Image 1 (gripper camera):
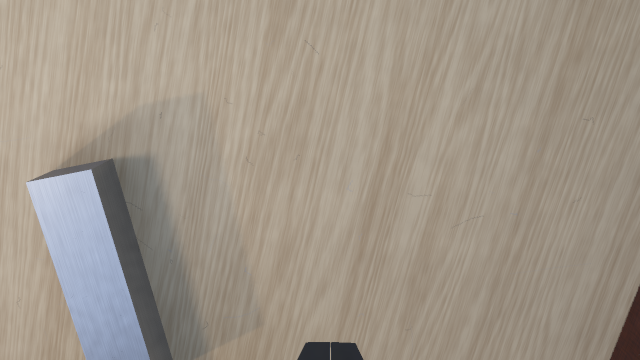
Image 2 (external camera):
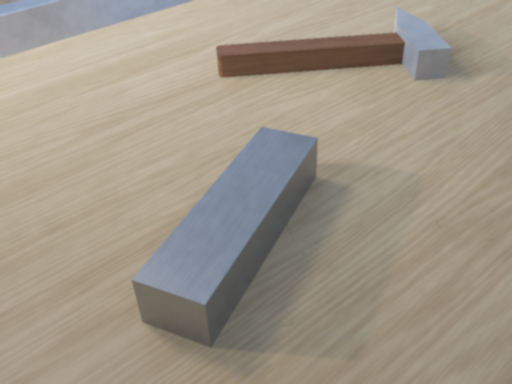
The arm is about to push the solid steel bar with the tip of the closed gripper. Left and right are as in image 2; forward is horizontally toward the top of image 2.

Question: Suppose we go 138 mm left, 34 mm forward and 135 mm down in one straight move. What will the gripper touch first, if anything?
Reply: Nothing
